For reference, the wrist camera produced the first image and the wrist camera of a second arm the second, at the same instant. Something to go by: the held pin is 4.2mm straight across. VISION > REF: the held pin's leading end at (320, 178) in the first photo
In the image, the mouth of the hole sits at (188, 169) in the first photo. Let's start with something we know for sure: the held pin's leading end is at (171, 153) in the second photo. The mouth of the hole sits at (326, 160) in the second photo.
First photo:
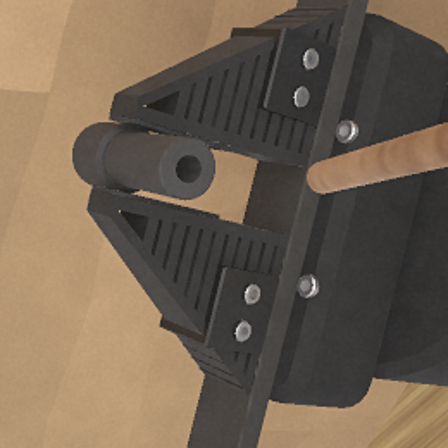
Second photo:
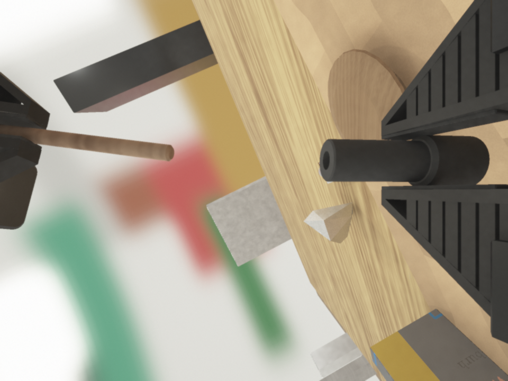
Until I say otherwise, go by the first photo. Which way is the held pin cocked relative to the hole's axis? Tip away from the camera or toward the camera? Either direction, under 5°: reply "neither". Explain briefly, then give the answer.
Tip at (320, 178)
20 mm back along its center line: (395, 158)
If it were straight, that would be at (431, 194)
The difference has a component of 36.1 px toward the camera
At about 7.46 px/mm, that's 36.1 / 7.46 = 4.8 mm
Its tail end leans asin(4.8 / 20) = 14° that way, so its tip points away from the camera
Answer: away
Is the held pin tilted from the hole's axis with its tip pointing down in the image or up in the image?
down
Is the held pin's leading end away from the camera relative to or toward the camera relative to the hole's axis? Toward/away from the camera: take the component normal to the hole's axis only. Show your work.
The first photo: tip at (320, 178), hole at (188, 169)
The second photo: tip at (171, 153), hole at (326, 160)
Let g be the gap along the axis, d the offset away from the first photo's camera, and s the offset downward in the first photo
s ≈ -1.7 mm
In the first photo it looks 16.9 mm out along the axis: 0.47 g + 0.88 d + 0.01 s = 16.9
In the second photo it looks 37.3 mm out along the axis: 0.94 g - 0.34 d - 0.07 s = 37.3
Solving: g = 39.0 mm, d = -1.6 mm
Answer: toward
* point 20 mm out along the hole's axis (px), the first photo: (250, 179)
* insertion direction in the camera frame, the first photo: [-0.32, -0.10, 0.94]
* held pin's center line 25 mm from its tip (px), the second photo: (82, 142)
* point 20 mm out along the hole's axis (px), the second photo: (248, 159)
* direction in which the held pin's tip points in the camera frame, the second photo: [0.98, 0.14, -0.15]
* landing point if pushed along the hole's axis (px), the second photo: (323, 155)
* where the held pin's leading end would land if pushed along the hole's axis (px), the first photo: (181, 158)
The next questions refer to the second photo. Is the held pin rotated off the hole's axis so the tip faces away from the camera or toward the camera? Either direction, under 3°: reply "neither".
toward
